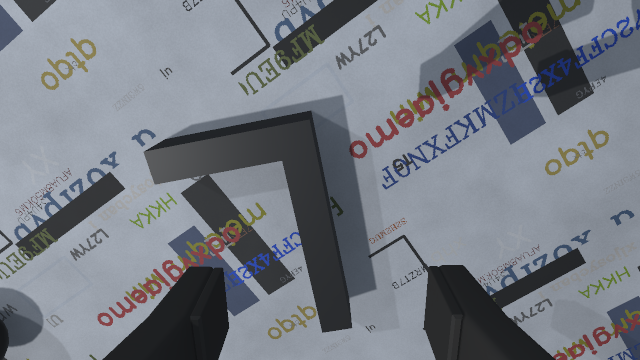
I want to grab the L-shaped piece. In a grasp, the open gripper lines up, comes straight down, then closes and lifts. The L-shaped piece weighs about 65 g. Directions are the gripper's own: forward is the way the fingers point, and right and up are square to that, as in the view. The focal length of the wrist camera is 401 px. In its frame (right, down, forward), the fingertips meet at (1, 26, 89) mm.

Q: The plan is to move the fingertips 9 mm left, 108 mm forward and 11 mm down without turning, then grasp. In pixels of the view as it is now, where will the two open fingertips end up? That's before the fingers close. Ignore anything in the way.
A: (261, 185) and (352, 184)

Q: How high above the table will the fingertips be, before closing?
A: 17 mm

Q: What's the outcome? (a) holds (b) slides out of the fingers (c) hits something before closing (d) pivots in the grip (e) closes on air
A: a

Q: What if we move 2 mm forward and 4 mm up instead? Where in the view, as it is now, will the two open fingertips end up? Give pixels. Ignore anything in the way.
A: (227, 275) and (424, 274)

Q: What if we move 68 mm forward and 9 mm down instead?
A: (268, 213) and (381, 212)

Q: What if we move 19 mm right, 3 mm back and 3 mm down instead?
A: (310, 316) and (513, 315)

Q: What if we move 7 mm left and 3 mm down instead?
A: (196, 309) and (393, 308)
